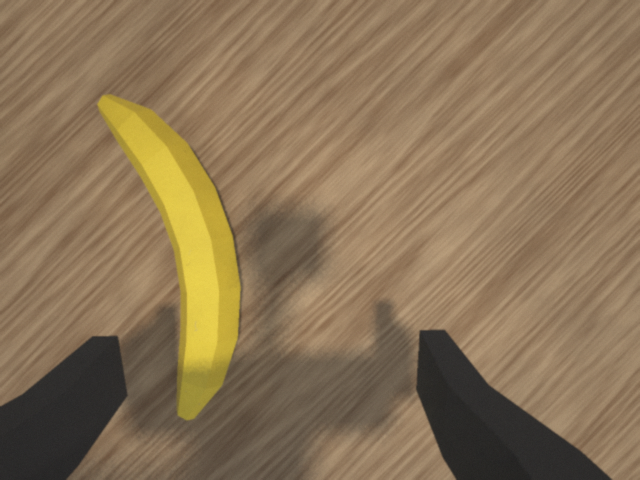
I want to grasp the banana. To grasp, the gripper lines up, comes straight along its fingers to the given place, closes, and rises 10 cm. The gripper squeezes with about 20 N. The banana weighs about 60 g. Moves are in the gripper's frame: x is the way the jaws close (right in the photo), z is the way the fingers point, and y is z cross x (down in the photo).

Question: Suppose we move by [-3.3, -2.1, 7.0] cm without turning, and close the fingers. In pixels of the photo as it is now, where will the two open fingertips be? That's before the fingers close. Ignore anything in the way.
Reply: [113, 242] and [312, 239]

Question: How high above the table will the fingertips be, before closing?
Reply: 1.0 cm

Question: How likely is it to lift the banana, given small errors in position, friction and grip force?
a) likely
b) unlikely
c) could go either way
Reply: a
